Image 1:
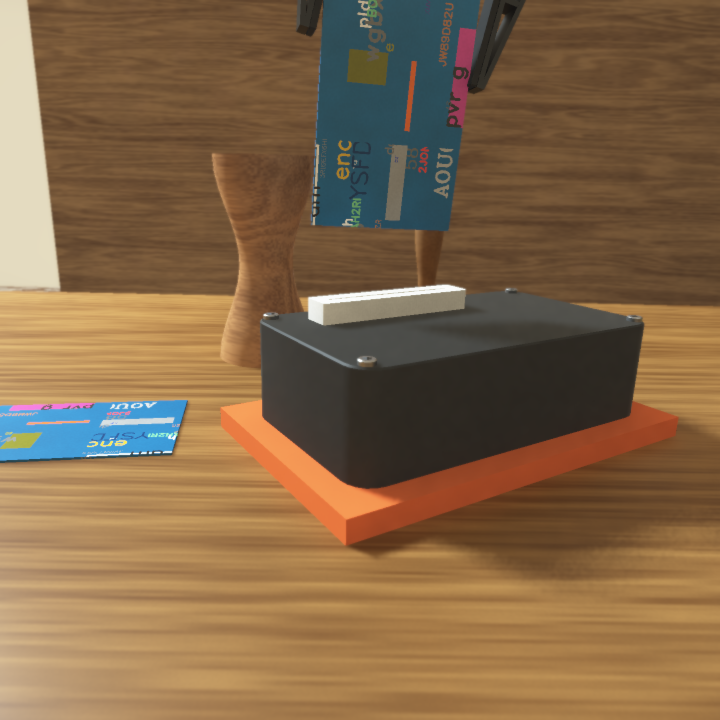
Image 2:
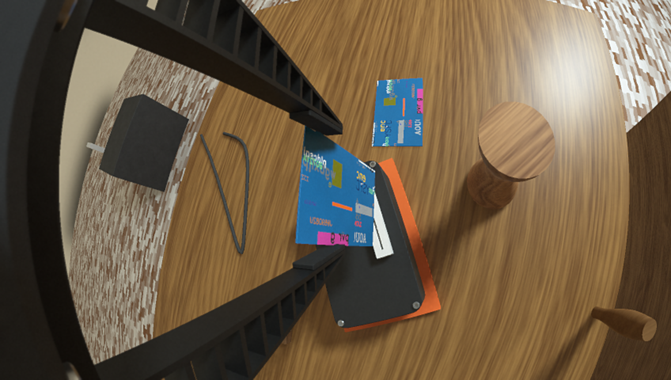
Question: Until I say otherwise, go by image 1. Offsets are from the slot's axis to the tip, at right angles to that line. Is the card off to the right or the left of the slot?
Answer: It's off to the left.
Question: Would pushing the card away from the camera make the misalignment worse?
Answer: Yes
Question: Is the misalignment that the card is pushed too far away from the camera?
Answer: Yes
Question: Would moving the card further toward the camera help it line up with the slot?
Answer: Yes
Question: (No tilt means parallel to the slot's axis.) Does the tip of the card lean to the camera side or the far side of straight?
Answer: It leans to the far side, by 6°.
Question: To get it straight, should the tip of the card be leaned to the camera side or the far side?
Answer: Lean it 6° to the camera side.
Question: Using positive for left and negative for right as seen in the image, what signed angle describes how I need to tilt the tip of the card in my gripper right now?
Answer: -4°
